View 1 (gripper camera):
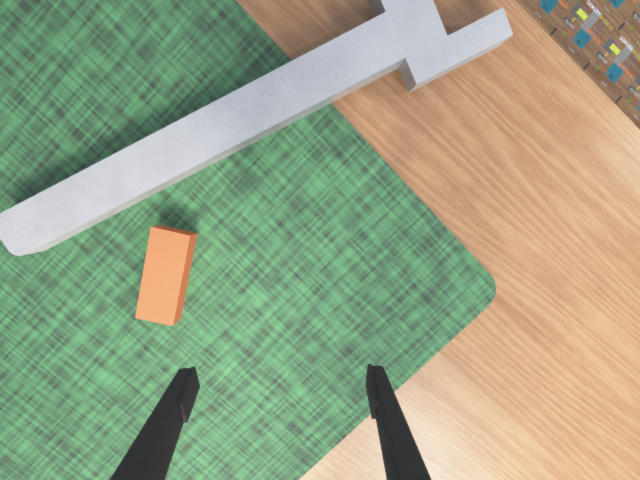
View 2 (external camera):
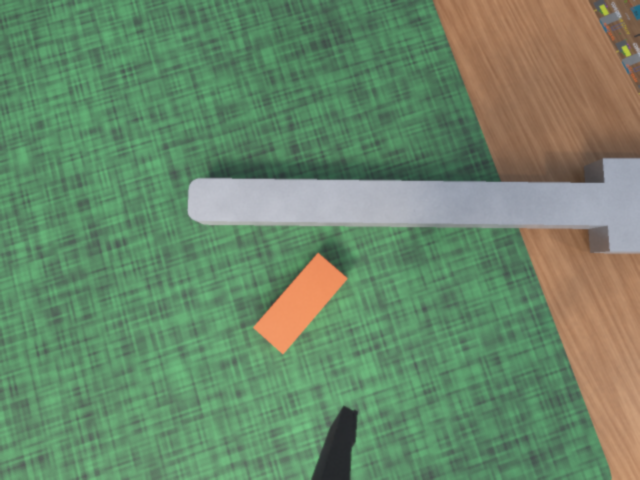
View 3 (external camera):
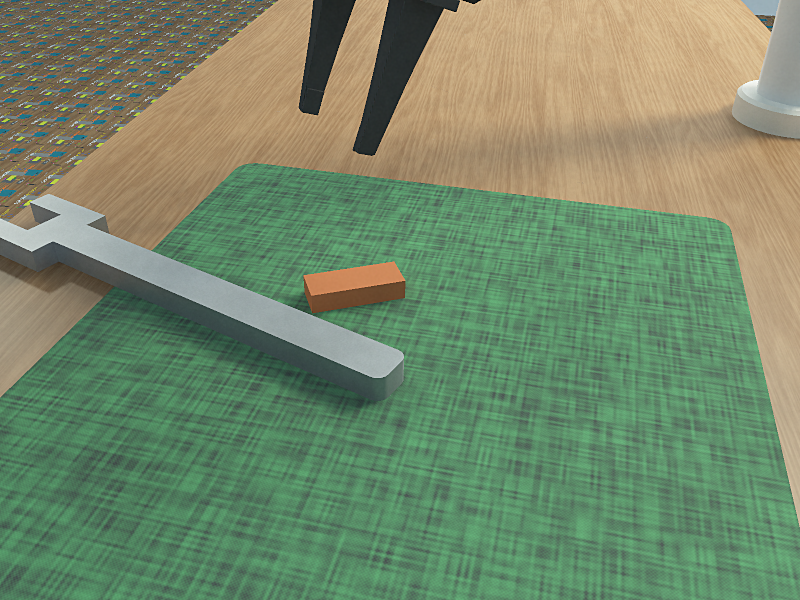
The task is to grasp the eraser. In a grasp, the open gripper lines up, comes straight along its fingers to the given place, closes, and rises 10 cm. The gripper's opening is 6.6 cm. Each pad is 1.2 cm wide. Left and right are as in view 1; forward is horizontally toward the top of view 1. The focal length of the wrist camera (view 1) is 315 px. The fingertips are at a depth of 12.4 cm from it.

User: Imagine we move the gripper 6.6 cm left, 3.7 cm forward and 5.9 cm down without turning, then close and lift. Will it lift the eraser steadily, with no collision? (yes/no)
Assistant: yes
